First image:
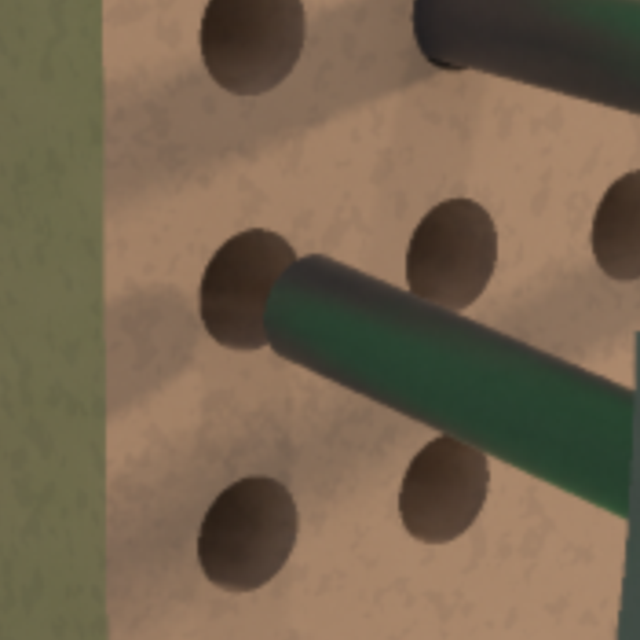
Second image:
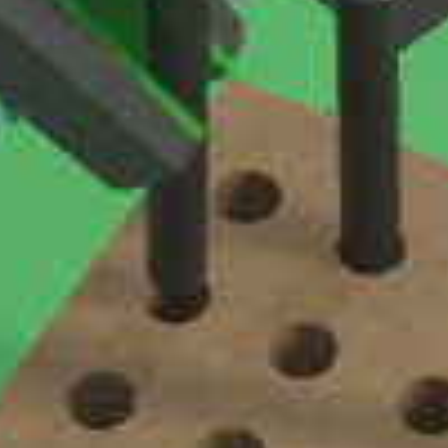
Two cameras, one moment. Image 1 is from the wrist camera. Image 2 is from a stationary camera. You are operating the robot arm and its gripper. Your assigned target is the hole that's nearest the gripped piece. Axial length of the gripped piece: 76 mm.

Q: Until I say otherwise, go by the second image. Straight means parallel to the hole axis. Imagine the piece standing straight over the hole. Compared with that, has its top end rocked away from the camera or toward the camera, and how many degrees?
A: Toward the camera, 8 degrees.
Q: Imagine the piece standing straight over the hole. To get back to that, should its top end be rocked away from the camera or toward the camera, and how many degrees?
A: Away from the camera, 8 degrees.
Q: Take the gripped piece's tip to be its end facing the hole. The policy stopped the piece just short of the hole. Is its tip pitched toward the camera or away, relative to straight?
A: Its tip is pitched away from the camera.
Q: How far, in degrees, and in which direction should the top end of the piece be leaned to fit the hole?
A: 2° to the left
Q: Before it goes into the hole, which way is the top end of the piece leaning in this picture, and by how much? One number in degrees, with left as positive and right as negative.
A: -2°
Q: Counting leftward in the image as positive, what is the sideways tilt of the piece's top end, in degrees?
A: -2°
